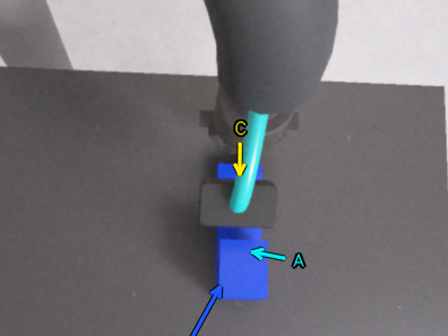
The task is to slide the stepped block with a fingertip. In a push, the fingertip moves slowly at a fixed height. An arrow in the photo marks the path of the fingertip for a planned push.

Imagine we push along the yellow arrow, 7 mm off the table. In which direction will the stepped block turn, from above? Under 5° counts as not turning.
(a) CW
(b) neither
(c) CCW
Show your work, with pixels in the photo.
The push goes from (240, 143) to (239, 174).
In the photo, it goes mostly down.
The center of mass is at (240, 251).
The push's line passes through the center of mass.
Pushing down, through the center of mass, slides it with almost no turn.
Answer: b
